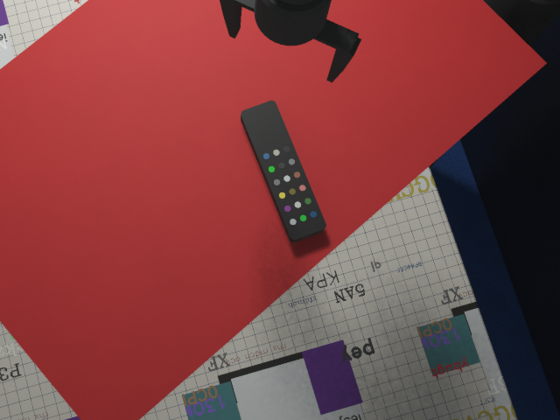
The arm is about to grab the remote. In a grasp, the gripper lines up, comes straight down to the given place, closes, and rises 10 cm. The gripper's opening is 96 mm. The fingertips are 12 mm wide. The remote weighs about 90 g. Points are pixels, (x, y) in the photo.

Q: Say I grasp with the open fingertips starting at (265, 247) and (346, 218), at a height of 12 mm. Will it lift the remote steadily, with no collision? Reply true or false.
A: true
